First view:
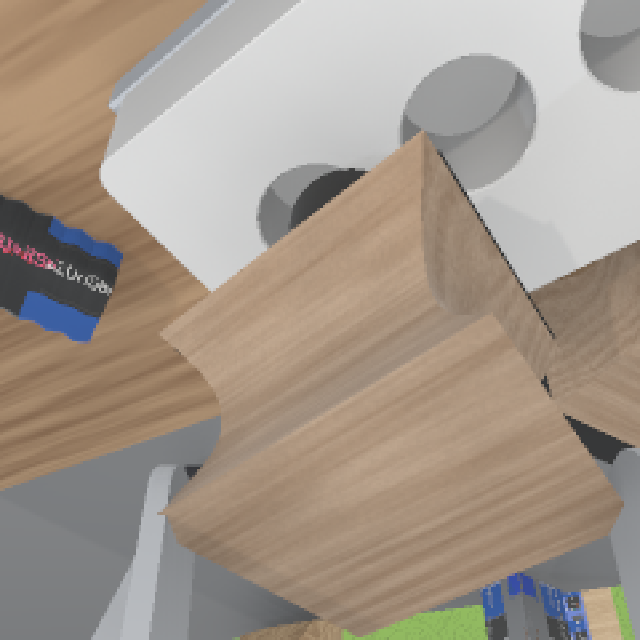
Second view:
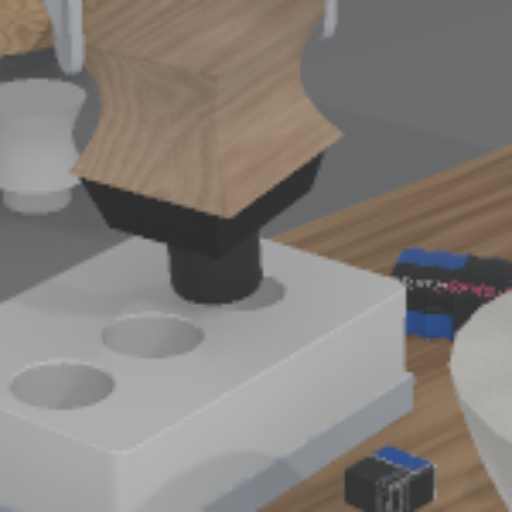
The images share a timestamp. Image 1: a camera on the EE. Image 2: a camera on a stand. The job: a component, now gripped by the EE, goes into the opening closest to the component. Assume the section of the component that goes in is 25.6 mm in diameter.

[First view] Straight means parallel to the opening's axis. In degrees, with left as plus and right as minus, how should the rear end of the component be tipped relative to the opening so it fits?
+5°
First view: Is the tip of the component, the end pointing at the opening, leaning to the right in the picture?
No
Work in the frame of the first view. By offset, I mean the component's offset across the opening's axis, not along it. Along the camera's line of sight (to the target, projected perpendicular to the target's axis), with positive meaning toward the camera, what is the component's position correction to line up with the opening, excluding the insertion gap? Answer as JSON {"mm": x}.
{"mm": -2.9}
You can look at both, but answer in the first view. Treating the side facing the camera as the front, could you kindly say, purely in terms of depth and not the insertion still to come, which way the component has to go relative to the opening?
Toward the back
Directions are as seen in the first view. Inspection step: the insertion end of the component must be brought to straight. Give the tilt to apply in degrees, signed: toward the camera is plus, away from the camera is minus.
4°
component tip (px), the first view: (347,223)
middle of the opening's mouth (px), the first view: (318,223)
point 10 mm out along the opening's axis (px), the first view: (318,251)
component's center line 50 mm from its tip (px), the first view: (378,379)
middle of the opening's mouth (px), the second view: (235,289)
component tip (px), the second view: (216,282)
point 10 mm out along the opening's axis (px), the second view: (235,257)
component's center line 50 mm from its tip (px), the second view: (203,122)
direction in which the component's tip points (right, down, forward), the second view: [0.11, 0.91, 0.39]
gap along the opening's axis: 4.2 mm
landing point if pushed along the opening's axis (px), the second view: (216,296)
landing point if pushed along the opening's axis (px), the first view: (347,212)
